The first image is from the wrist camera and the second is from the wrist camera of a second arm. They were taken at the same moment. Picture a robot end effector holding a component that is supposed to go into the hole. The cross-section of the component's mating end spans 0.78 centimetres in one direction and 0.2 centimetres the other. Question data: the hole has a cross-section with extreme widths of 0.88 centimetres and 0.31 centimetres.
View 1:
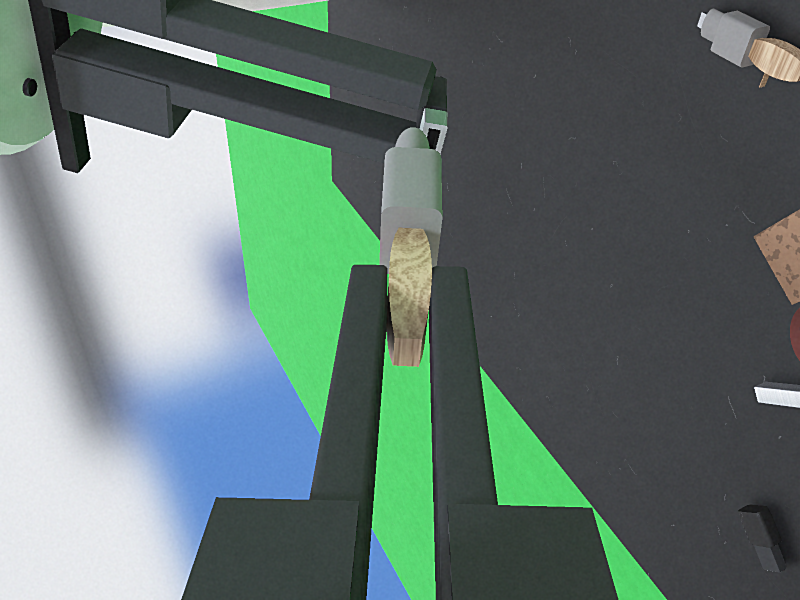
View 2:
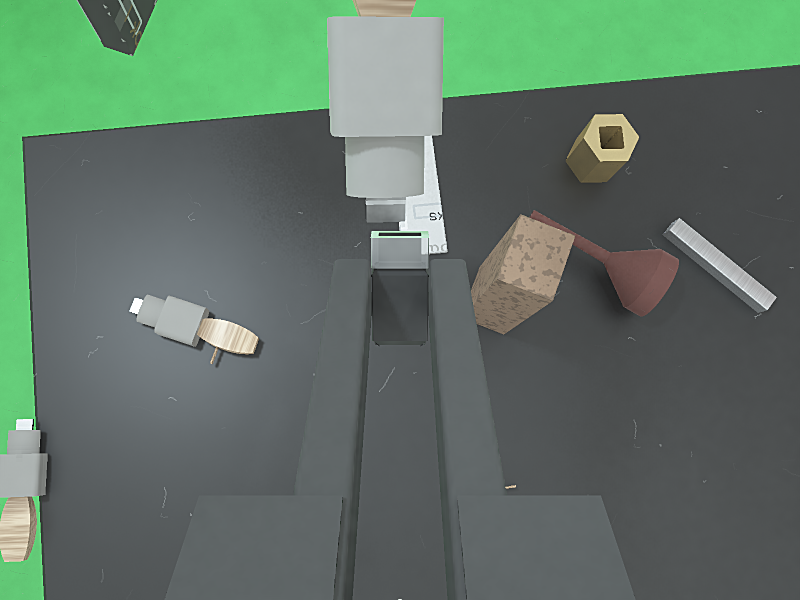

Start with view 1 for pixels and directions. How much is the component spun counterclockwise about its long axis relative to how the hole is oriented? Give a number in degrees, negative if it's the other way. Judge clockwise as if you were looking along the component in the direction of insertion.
7

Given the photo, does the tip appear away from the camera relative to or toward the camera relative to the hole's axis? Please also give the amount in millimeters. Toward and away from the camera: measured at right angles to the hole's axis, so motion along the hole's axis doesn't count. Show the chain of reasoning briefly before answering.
View 1: tip at [412, 140], hole at [431, 143]
View 2: tip at [385, 221], hole at [399, 234]
Let g be the gap along the axis, d the offset away from view 1's camera, and s the offset to the right in view 1
s ≈ -4.9 mm
In view 1 it looks -0.8 mm out along the axis: 0.59 g + 0.81 d + 0.02 s = -0.8
In view 2 it looks 2.6 mm out along the axis: 0.97 g + 0.04 d + 0.23 s = 2.6
Solving: g = 4.0 mm, d = -3.8 mm
Answer: toward, 3.8 mm

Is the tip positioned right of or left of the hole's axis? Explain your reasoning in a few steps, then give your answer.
Tip at [412, 140], hole at [431, 143]
Gap along the axis ≈ 4.0 mm
Pushed straight in, it lands at [412, 130]
Its miss has a component of 19.0 px left
Scale that way ≈ 3.87 px/mm
Offset = 19.0 / 3.87 = 4.9 mm
Answer: left
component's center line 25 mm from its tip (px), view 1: [410, 205]
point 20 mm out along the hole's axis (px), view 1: [431, 192]
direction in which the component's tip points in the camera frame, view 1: [0.03, -0.74, 0.67]
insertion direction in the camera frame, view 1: [0.03, -0.74, 0.67]
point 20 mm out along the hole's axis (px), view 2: [399, 135]
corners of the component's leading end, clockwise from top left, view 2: [365, 220], [404, 219], [405, 221], [366, 222]
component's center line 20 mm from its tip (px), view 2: [384, 117]
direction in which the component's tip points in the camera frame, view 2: [0.00, 0.95, 0.32]
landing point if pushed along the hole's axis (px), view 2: [385, 240]
